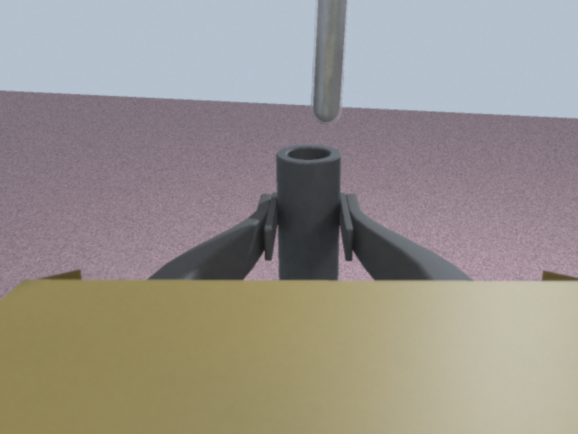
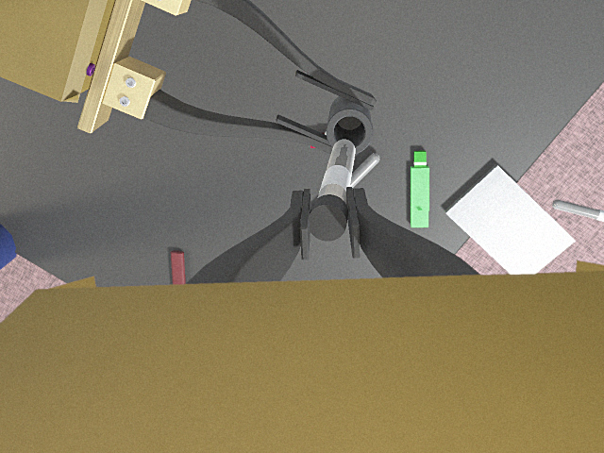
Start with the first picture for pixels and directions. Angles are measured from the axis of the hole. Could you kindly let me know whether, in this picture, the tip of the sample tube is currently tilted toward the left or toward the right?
The tip is tilted toward the left.
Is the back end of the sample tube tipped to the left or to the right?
right
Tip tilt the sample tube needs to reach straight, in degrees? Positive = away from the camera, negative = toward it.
-2°
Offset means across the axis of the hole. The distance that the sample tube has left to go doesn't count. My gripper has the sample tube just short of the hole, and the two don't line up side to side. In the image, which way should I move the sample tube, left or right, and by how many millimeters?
Left, 4.8 mm
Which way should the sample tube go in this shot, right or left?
It should go left.
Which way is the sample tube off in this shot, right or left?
It's off to the right.
